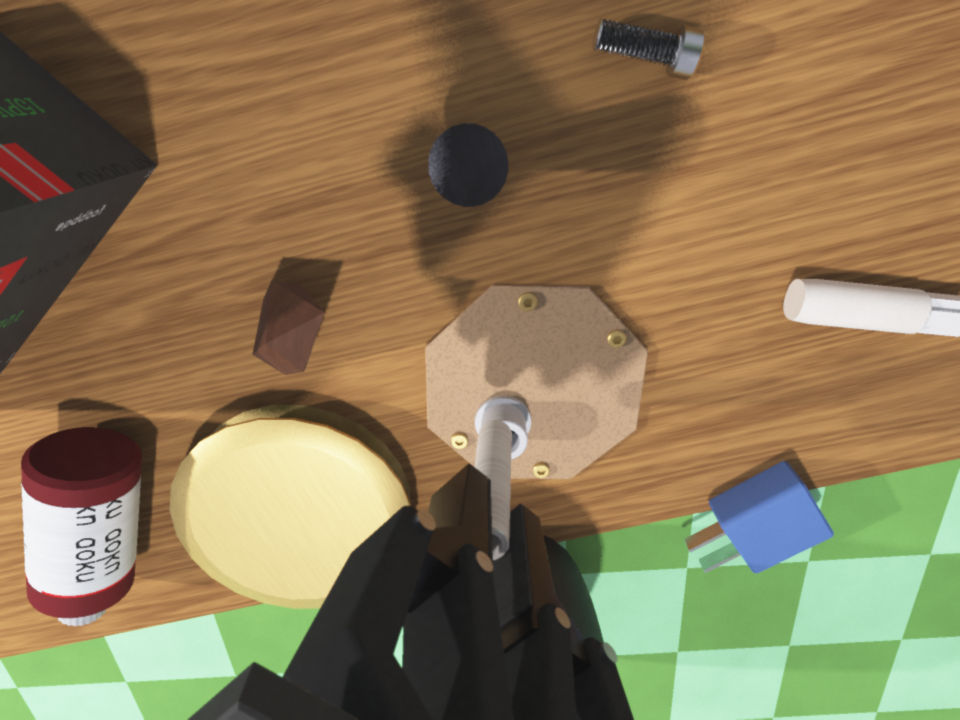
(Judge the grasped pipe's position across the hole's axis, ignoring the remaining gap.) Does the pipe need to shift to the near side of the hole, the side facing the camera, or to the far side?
far
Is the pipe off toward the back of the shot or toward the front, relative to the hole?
Toward the front
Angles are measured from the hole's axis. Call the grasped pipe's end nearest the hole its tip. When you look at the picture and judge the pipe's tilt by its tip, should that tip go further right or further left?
The tip should go further left.
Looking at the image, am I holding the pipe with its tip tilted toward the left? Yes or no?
No
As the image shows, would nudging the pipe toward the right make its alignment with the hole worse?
No
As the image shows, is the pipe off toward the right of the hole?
No
